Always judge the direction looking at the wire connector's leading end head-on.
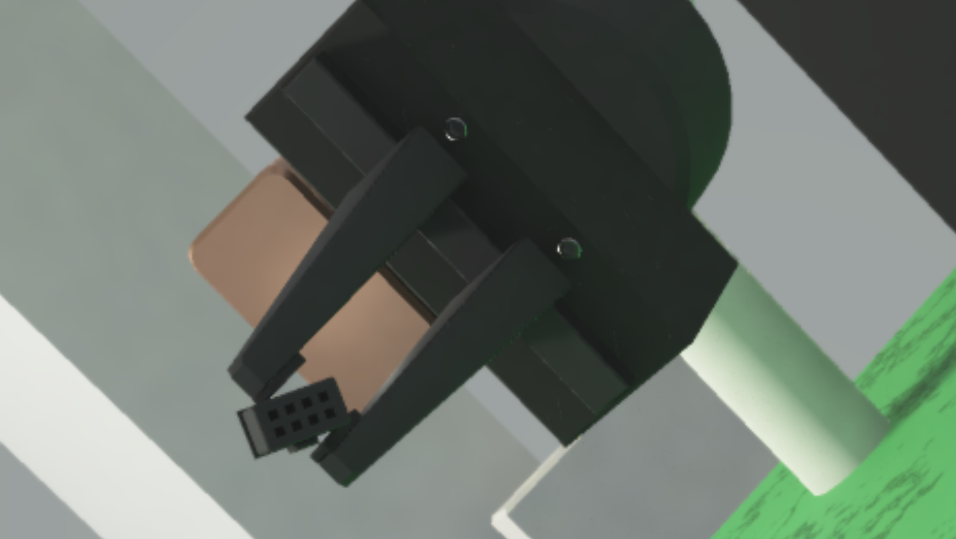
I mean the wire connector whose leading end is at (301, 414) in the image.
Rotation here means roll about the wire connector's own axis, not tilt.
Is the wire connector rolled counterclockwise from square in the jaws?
no
